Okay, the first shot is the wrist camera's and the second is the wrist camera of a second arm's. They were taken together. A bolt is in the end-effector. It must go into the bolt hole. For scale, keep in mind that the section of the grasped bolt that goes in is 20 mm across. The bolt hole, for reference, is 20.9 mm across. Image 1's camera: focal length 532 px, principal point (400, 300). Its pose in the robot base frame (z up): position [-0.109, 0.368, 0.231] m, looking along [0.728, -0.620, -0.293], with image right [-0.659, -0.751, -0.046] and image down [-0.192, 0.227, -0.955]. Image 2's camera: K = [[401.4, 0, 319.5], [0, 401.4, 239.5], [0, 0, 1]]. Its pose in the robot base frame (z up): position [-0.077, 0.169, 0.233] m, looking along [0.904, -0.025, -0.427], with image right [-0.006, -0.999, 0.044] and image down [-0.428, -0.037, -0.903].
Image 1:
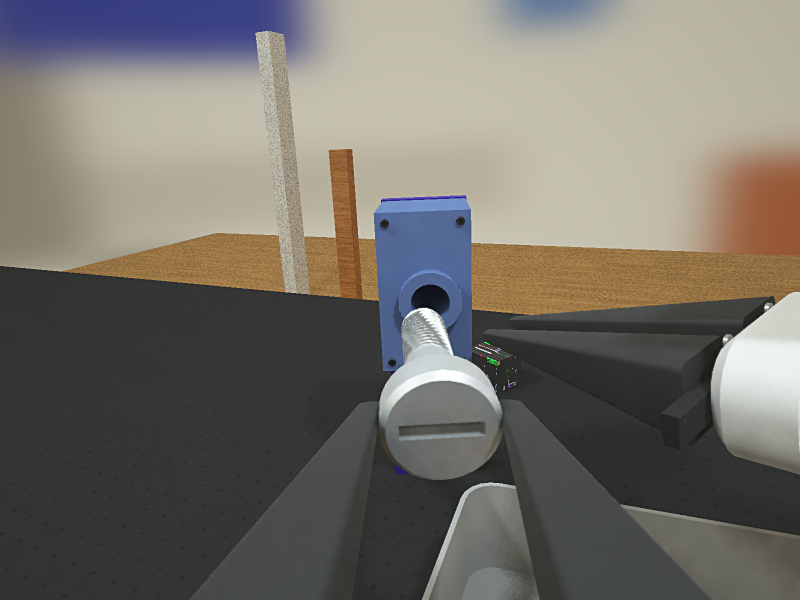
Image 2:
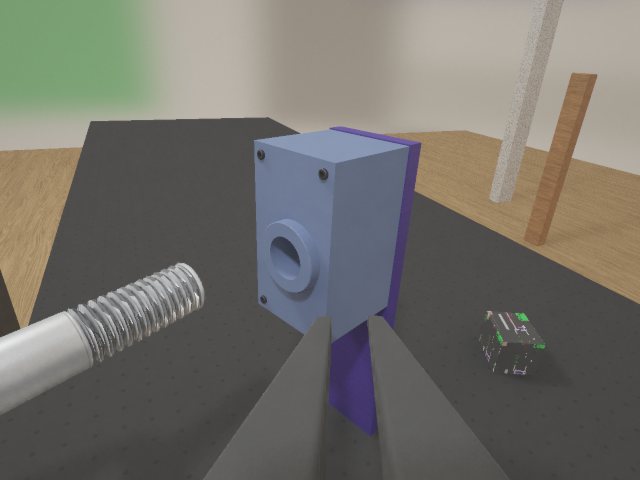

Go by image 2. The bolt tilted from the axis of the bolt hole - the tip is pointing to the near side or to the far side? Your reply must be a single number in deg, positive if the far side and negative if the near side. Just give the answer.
+3

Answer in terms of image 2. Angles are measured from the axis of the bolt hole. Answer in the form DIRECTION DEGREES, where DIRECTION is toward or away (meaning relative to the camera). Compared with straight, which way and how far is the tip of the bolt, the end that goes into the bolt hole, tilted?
away 3
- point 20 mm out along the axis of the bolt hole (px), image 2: (249, 272)

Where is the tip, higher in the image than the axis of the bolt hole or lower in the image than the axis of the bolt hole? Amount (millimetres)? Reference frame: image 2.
higher, 4 mm

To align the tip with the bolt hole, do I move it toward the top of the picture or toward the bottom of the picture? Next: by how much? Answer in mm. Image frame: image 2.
down, 4 mm
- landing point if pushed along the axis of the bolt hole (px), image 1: (424, 298)
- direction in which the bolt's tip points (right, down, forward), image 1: [-0.03, -0.32, 0.95]
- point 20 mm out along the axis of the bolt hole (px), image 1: (430, 315)
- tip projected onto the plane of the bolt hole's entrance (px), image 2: (280, 250)
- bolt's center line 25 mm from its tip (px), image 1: (427, 350)

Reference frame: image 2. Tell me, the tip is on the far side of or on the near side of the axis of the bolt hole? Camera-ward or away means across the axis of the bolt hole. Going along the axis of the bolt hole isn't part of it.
far side

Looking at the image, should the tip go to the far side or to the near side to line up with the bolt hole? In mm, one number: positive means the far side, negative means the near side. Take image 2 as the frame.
-1
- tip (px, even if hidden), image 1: (422, 327)
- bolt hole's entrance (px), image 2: (284, 258)

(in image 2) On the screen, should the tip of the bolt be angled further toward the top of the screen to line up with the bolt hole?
No

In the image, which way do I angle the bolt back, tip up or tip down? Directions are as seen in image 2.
Tip down
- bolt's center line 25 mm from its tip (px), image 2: (127, 315)
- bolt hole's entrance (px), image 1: (430, 303)
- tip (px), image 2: (190, 285)

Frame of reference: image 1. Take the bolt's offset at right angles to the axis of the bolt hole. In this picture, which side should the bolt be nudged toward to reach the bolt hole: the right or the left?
It should be nudged toward the right.

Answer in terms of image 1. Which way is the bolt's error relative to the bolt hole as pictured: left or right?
Left

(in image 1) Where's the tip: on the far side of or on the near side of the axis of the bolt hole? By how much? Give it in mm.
near side, 3 mm
